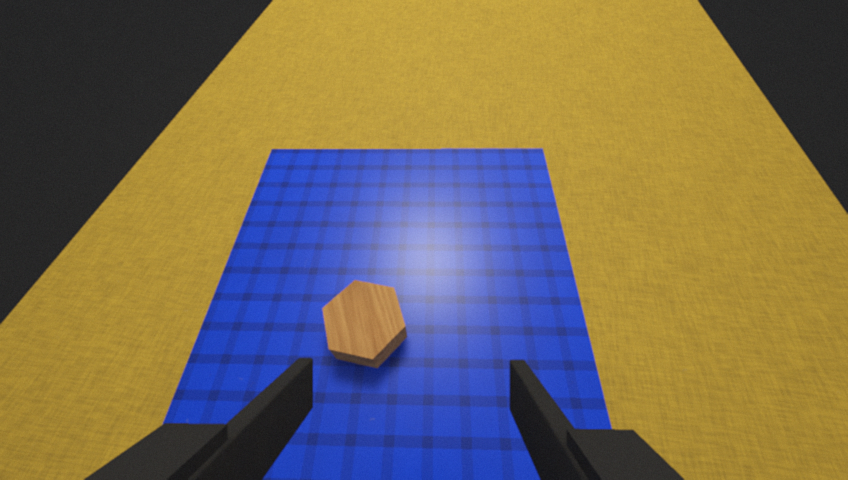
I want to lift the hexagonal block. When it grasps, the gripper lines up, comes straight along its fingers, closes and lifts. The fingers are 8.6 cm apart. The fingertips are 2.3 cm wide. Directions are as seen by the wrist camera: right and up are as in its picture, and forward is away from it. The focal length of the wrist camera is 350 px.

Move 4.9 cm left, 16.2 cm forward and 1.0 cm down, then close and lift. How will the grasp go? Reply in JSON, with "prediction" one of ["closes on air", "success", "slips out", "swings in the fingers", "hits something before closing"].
{"prediction": "success"}
